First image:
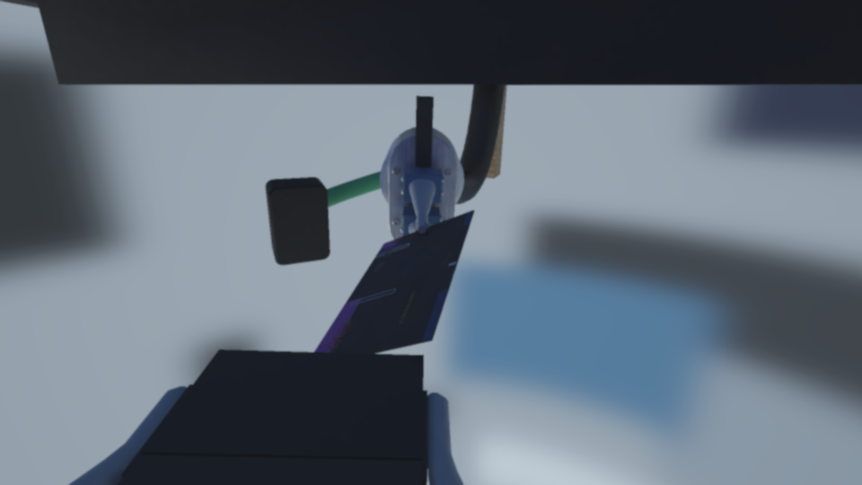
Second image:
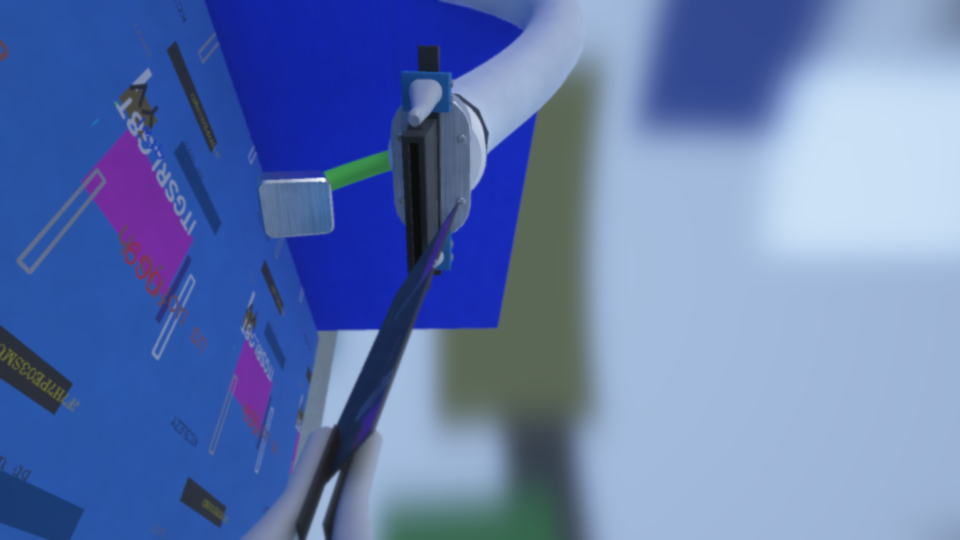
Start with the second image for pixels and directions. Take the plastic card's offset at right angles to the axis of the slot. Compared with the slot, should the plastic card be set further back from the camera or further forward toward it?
Further forward

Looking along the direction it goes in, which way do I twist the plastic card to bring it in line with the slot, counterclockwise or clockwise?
Twist it 30° counterclockwise.

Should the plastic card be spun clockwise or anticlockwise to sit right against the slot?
anticlockwise

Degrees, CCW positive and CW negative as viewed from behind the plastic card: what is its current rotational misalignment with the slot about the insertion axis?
-30°

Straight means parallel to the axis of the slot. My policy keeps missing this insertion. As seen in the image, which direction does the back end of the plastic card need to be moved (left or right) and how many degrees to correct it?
Right, 5 degrees

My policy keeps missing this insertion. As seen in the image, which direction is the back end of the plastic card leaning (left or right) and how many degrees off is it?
Left, 5 degrees

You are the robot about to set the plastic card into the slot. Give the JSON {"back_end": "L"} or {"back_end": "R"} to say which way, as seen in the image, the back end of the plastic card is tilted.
{"back_end": "L"}

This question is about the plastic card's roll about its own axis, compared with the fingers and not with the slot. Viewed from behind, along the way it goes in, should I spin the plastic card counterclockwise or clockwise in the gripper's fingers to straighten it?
counterclockwise

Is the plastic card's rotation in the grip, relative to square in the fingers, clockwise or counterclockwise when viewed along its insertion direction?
Clockwise

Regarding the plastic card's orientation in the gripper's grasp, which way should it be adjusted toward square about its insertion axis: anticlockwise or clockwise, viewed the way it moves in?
Anticlockwise

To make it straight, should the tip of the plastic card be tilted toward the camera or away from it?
The tip should be tilted 16° away from the camera.

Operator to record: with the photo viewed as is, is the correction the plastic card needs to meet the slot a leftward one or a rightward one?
Leftward
